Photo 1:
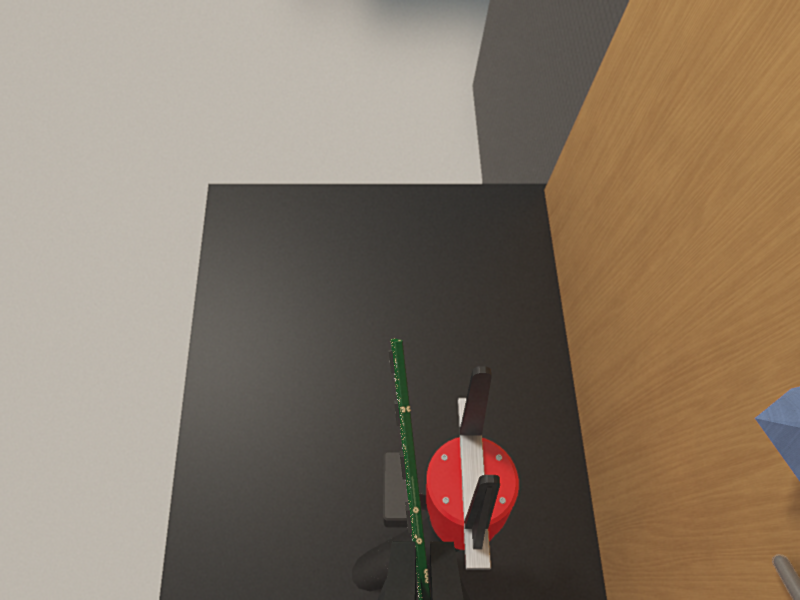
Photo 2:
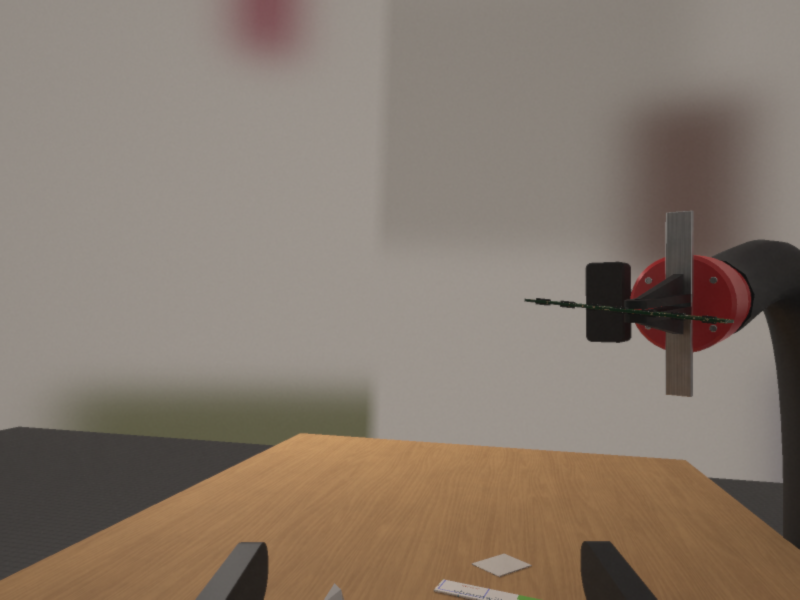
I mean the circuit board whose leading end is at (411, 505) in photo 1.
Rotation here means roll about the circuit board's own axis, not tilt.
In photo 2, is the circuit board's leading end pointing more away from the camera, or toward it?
toward

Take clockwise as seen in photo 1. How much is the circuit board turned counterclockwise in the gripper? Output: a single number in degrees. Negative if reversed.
5
